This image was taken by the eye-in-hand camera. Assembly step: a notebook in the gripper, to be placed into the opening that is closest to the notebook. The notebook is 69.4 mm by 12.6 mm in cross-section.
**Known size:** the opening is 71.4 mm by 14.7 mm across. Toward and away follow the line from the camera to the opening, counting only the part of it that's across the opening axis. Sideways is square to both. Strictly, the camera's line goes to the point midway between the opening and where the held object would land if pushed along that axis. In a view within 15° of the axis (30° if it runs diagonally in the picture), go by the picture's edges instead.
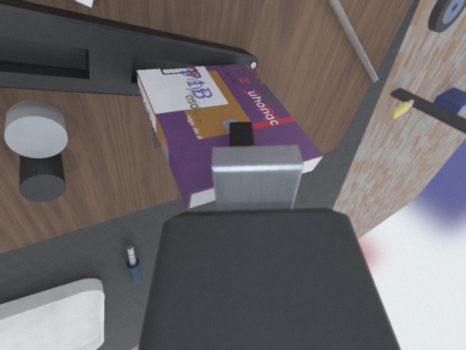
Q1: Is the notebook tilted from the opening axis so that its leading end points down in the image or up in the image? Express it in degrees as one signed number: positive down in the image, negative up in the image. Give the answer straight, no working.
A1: -10
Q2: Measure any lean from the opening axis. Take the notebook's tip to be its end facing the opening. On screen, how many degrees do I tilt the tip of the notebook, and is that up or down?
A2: 10°, down
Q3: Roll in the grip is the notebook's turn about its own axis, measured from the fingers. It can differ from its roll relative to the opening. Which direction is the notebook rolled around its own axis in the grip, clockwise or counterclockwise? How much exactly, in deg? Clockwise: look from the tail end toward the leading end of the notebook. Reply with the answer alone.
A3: 9 deg clockwise
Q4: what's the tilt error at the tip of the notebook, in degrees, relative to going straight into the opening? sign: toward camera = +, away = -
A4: +6°
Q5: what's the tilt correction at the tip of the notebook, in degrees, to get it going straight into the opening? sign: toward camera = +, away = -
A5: -6°
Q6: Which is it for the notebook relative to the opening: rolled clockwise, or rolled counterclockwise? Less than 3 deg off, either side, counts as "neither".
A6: counterclockwise
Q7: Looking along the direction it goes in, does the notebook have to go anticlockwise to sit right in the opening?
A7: No
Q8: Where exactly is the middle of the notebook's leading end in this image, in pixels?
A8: x=197, y=75
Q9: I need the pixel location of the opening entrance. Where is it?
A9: x=191, y=77
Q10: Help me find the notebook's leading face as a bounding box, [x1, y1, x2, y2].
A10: [136, 63, 248, 90]
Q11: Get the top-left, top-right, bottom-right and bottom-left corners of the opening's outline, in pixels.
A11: x=132, y=56, x=241, y=72, x=234, y=92, x=131, y=83
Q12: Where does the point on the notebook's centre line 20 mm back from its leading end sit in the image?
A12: x=209, y=96
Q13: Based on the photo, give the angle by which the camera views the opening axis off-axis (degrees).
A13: 32
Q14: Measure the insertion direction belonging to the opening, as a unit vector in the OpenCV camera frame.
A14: [-0.51, -0.62, 0.59]
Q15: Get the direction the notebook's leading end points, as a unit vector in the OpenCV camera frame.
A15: [-0.43, -0.76, 0.48]
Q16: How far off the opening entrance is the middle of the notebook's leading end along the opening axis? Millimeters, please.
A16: 5.4 mm
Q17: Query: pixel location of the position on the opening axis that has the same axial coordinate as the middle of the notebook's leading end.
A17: x=195, y=80
